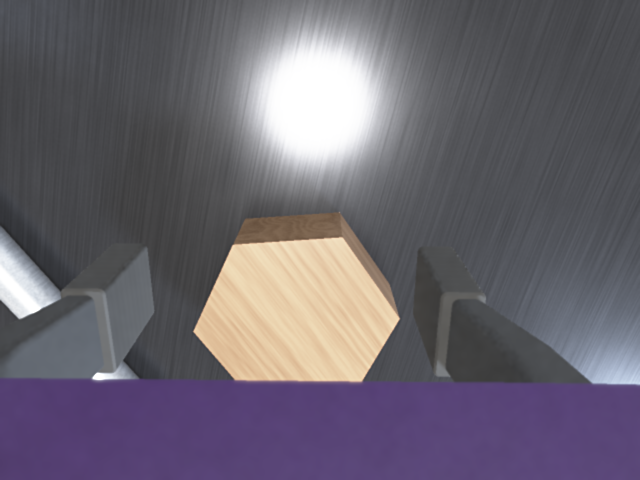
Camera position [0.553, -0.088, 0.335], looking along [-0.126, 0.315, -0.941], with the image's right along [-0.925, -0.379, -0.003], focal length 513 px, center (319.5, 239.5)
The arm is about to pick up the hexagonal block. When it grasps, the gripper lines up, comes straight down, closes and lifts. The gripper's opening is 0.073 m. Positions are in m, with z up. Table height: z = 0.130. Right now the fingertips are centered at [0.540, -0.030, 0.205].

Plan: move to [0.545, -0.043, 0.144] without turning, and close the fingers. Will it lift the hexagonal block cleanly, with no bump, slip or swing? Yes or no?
No

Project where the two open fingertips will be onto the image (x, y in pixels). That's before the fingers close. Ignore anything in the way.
[196, 180] and [389, 182]

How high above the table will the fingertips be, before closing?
0.014 m

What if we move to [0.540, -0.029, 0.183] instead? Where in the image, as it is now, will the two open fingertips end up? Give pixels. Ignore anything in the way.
[173, 251] and [401, 254]
